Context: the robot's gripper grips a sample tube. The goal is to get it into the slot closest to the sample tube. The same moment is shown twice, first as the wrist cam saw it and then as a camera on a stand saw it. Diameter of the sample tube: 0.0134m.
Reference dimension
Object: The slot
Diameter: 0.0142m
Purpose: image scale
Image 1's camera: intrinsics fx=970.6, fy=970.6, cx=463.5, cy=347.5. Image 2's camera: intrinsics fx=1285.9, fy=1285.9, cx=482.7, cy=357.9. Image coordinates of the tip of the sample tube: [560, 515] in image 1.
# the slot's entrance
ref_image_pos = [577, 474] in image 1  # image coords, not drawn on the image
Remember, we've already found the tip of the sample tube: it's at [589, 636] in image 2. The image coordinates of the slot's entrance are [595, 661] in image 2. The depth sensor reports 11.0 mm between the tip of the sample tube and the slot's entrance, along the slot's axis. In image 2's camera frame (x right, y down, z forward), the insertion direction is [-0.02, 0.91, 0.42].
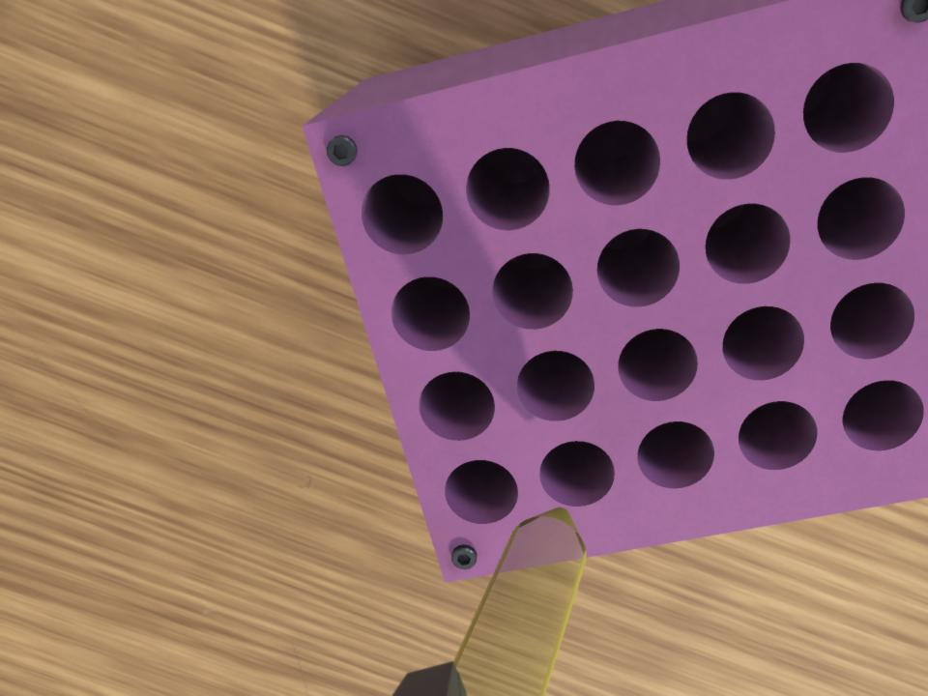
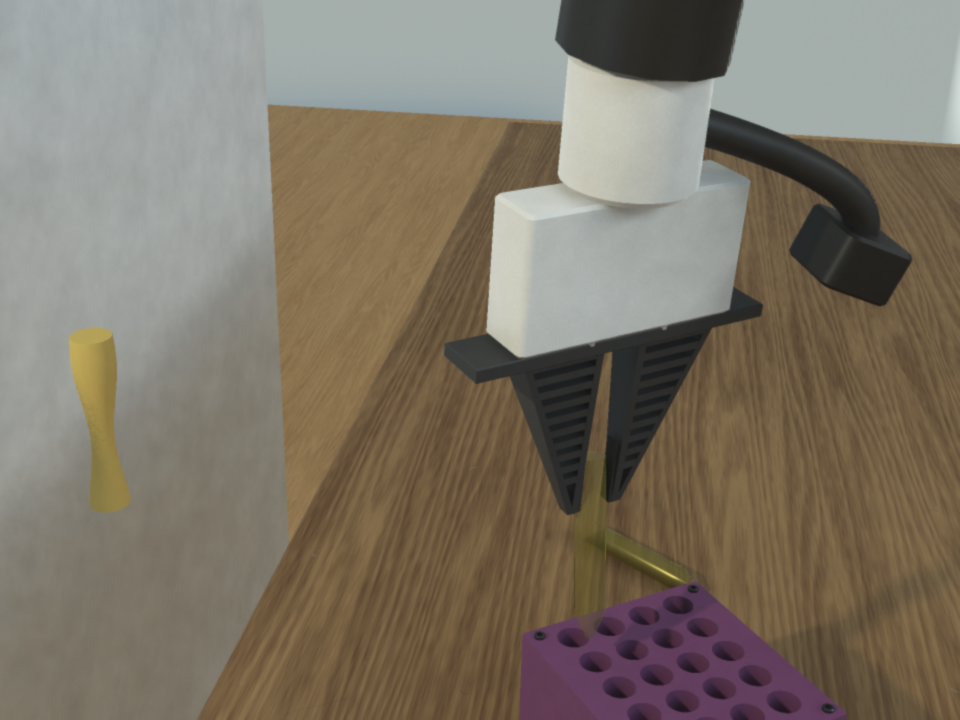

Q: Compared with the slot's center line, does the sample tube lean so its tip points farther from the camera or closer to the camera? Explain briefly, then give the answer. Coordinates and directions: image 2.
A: Tip at [589, 636]
50 mm back along its center line: [589, 525]
If it were straight, that would be at [596, 537]
The difference has a component of 13.4 px farther from the camera
At about 1.29 px/mm, that's 13.4 / 1.29 = 10.4 mm
Its tail end leans asin(10.4 / 50) = 12° that way, so its tip points closer to the camera
Answer: Closer

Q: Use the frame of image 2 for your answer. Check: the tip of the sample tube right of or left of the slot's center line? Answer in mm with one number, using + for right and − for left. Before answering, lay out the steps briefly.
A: Tip at [589, 636], slot at [595, 661]
Gap along the axis ≈ 11.0 mm
Pushed straight in, it lands at [588, 657]
Its miss has a component of 7.7 px left
Scale that way ≈ 2.34 px/mm
Offset = 7.7 / 2.34 = 3.3 mm
Answer: -3.3

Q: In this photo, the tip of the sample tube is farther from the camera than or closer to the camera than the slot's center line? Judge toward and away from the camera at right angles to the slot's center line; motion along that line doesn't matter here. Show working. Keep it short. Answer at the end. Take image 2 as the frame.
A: Image 2: tip at [589, 636], slot at [595, 661]
Image 1: tip at [560, 515], slot at [577, 474]
Let g be the gap along the axis, d the offset away from image 2's camera, and s the offset to the right in image 2
s ≈ -3.3 mm
In image 2 it looks 10.1 mm out along the axis: 0.79 g + 0.61 d = 10.1
In image 1 it looks -3.5 mm across the axis (right is positive): -0.9 d + 0.44 s = -3.5
Solving: g = 11.0 mm, d = 2.3 mm
Answer: Farther

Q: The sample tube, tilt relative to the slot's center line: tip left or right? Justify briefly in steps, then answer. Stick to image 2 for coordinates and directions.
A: Tip at [589, 636]
50 mm back along its center line: [589, 525]
If it were straight, that would be at [596, 537]
The difference has a component of 7.4 px left
At about 2.42 px/mm, that's 7.4 / 2.42 = 3.1 mm
Its tail end leans asin(3.1 / 50) = 4° that way, so its tip points right
Answer: Right
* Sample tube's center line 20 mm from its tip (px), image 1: [537, 577]
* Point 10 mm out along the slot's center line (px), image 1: [579, 501]
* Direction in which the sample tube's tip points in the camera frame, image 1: [0.28, -0.35, 0.89]
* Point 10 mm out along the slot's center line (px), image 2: [597, 642]
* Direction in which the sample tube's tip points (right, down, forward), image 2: [0.02, 0.98, 0.21]
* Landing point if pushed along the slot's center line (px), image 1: [559, 484]
